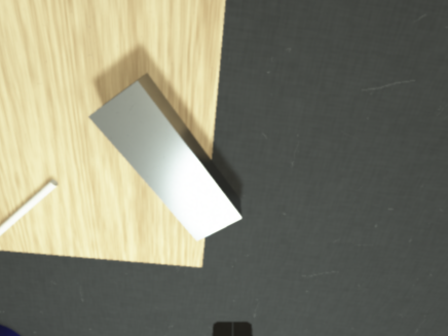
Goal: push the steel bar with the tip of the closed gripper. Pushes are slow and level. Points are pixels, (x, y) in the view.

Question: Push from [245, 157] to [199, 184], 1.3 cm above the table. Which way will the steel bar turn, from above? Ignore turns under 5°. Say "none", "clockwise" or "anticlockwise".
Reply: clockwise
